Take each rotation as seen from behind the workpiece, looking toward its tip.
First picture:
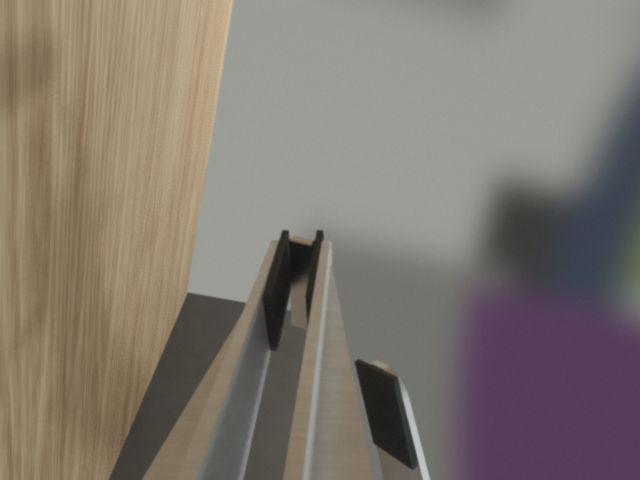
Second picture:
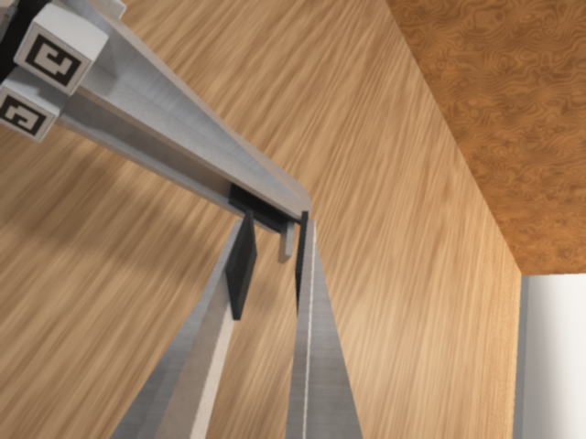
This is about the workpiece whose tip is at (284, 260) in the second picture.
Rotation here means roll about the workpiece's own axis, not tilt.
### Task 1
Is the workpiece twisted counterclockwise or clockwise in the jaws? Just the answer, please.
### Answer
clockwise

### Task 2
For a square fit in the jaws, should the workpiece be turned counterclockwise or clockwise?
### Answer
counterclockwise

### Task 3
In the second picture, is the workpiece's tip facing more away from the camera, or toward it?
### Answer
toward
